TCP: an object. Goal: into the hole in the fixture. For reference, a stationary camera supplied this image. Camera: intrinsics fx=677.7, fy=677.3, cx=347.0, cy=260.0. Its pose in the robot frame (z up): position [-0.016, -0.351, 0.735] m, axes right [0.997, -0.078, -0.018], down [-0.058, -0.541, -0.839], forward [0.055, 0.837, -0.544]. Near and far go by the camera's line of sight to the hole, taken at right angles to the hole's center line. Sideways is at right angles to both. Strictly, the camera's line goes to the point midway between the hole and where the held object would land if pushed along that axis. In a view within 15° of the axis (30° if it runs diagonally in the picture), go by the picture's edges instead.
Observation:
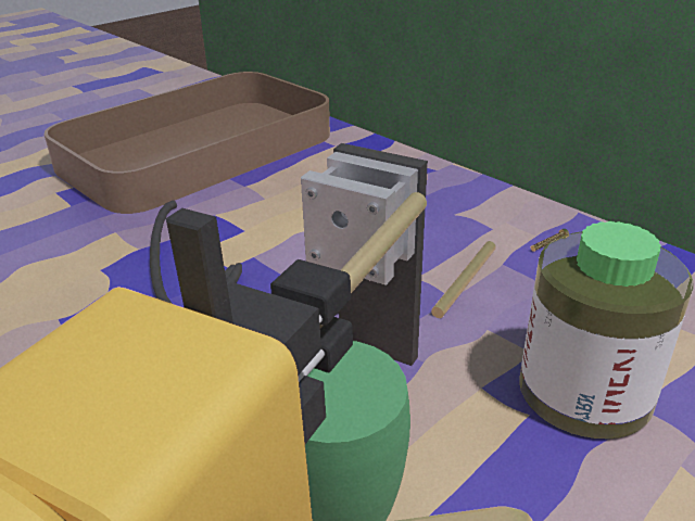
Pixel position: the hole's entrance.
x=339, y=219

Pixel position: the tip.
x=417, y=201

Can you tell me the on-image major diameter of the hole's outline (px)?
18 px

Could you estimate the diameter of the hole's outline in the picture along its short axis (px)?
14 px

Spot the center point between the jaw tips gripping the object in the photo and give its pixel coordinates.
x=325, y=302

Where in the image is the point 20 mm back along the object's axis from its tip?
x=393, y=228

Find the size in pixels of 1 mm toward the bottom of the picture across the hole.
2.5

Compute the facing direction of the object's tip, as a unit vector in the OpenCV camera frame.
[0.49, -0.53, 0.70]

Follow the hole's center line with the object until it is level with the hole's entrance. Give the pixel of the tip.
x=423, y=195

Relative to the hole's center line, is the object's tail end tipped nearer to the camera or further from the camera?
further

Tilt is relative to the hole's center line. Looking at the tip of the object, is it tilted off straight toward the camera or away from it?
Toward

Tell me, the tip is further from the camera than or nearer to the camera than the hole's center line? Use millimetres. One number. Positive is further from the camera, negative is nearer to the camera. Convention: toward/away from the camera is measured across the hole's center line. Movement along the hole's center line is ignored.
-37.8

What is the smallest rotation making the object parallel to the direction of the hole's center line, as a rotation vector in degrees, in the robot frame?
[-3, 2, 0]

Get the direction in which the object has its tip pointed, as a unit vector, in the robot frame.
[0.56, 0.83, 0.05]

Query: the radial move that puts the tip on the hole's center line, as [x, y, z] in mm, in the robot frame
[-29.8, 19.9, -19.5]

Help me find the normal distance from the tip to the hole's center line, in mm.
40.8 mm
